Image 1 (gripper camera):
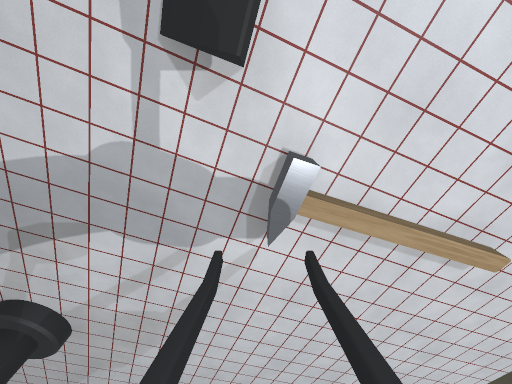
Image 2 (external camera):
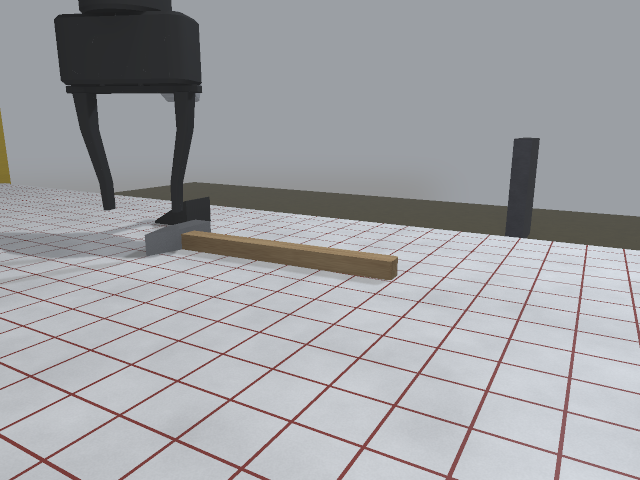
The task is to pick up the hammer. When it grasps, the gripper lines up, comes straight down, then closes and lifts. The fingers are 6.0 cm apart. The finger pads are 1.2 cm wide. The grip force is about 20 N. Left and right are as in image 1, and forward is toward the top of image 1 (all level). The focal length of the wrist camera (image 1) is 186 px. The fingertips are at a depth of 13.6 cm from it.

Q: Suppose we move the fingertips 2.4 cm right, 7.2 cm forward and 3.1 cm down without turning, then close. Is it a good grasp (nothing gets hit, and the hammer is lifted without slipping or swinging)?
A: No

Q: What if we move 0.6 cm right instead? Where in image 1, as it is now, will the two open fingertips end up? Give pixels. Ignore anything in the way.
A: [230, 257] and [313, 257]

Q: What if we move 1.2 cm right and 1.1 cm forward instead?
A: [238, 245] and [323, 245]

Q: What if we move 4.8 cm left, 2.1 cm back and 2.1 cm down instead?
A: [173, 257] and [242, 257]
